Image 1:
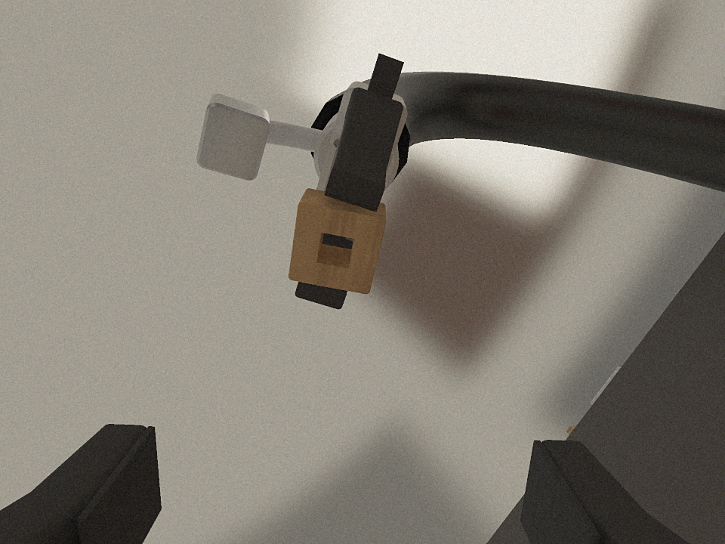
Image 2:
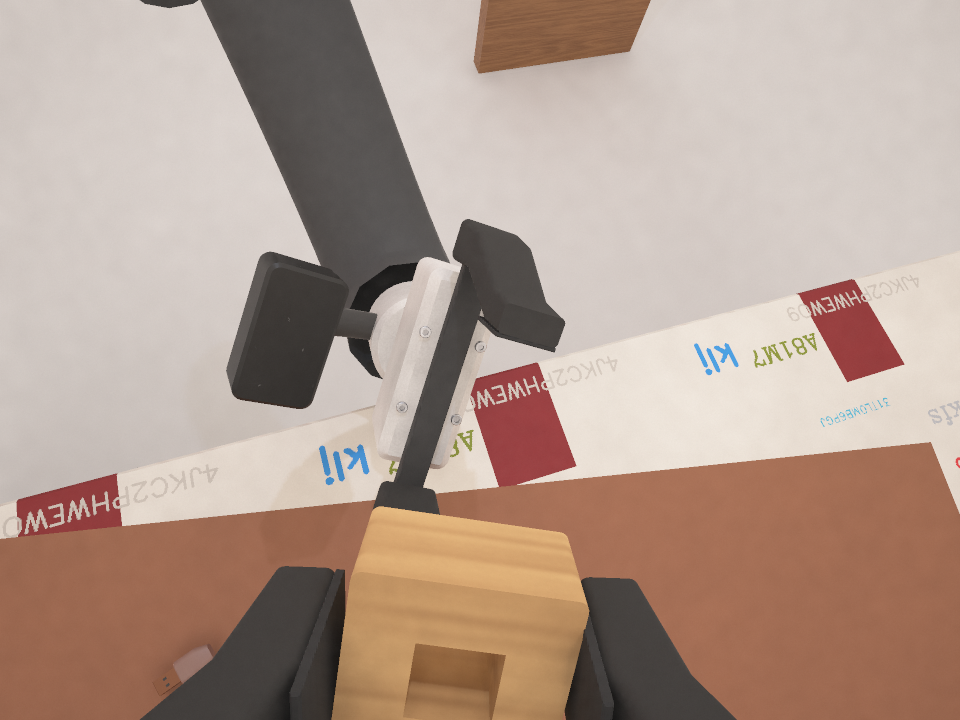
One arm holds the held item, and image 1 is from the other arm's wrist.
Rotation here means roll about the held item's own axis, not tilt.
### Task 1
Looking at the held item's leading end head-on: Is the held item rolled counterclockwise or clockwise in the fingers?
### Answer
counterclockwise
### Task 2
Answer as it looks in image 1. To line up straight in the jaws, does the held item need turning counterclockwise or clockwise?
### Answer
clockwise
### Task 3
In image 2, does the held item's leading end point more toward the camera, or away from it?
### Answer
away
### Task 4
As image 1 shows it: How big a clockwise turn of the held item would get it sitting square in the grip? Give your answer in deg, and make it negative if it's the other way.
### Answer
7
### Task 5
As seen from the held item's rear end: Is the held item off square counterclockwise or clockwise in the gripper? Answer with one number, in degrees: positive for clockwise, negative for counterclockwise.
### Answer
7
